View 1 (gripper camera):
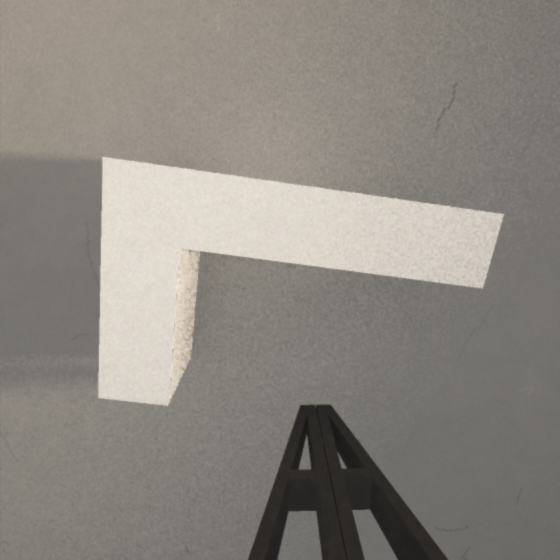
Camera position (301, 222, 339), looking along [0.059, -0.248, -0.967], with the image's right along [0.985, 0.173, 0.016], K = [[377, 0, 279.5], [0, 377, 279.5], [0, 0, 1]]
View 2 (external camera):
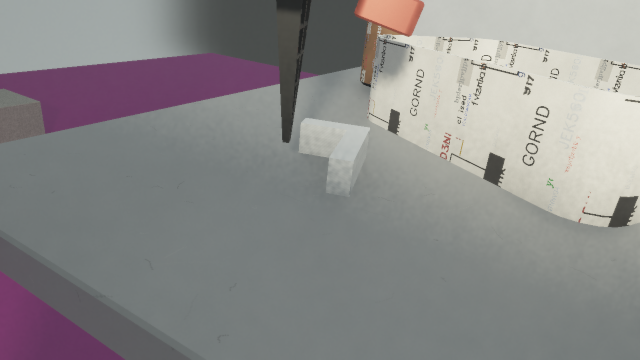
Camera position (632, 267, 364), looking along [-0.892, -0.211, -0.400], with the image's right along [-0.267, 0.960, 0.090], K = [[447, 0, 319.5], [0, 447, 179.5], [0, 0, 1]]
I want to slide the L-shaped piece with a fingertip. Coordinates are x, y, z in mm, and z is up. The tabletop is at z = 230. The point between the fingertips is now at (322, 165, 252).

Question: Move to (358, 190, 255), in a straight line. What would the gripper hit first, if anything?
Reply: Nothing

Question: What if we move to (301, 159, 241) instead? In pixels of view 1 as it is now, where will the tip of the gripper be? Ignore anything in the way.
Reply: (236, 399)

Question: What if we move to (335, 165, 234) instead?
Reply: (351, 384)
